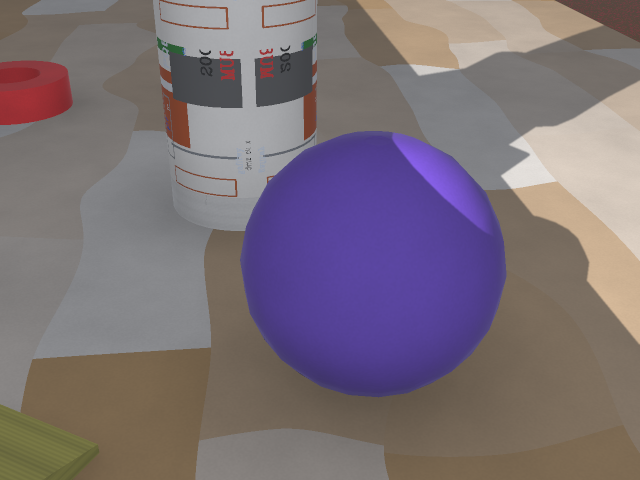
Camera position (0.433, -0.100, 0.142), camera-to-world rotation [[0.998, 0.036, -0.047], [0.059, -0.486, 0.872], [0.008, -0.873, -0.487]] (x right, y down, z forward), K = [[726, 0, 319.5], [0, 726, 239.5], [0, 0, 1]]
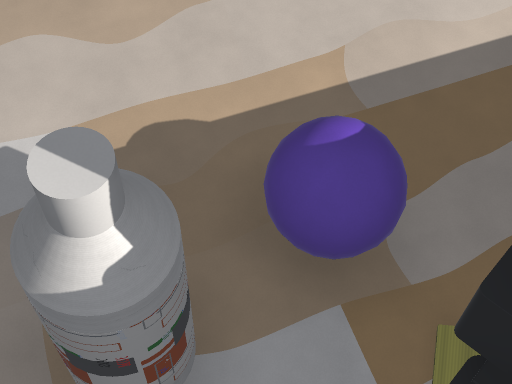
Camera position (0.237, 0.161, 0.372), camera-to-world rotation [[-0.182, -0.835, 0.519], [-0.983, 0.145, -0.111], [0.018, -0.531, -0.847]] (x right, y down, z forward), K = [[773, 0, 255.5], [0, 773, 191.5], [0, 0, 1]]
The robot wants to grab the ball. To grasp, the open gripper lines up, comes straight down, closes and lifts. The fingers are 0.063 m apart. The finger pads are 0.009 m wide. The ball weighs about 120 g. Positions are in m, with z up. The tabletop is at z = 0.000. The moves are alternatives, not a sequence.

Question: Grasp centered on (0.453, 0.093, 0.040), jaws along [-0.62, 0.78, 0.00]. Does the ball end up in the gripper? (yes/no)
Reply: no

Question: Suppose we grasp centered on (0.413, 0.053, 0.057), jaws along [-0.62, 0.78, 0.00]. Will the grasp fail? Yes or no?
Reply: Yes

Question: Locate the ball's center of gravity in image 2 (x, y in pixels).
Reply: (335, 187)
